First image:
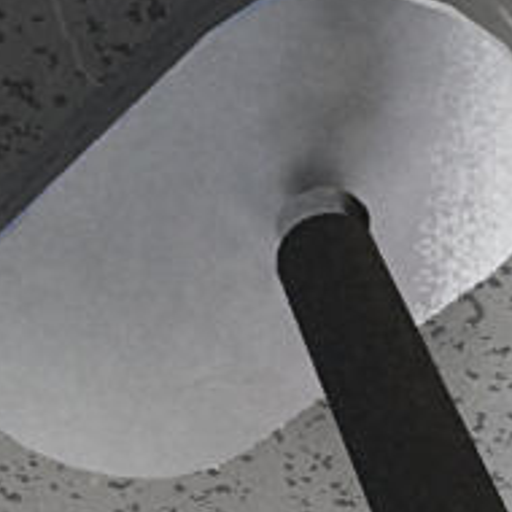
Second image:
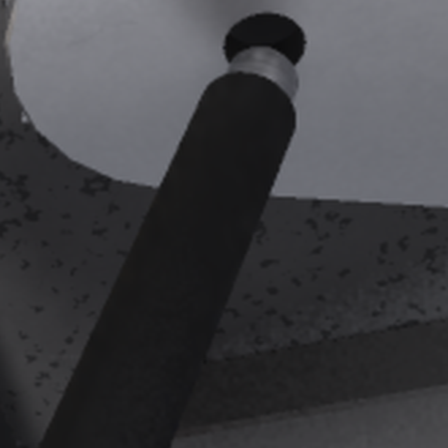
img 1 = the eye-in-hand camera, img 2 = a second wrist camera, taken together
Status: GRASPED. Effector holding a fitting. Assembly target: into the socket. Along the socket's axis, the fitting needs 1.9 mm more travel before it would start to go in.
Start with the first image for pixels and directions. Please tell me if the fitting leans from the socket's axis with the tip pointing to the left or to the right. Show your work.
Tip at (310,223)
30 mm back along its center line: (410,447)
If it were straight, that would be at (284,505)
The difference has a component of 118.4 px to the right
At about 15.02 px/mm, that's 118.4 / 15.02 = 7.9 mm
Its back end leans asin(7.9 / 30) = 15° that way, so its tip points to the left
Answer: left

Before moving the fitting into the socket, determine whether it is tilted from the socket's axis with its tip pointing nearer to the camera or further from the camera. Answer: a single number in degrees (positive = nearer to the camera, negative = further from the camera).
-10
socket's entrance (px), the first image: (329,220)
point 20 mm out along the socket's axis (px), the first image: (315,394)
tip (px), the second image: (263,77)
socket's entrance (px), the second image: (264,45)
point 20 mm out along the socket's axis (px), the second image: (278,221)
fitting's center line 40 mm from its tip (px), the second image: (126,398)
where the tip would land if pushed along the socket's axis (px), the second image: (262,62)
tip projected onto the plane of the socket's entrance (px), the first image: (312,208)

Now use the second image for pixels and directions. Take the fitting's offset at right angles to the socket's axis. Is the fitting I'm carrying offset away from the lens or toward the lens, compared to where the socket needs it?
It's offset away from the lens.
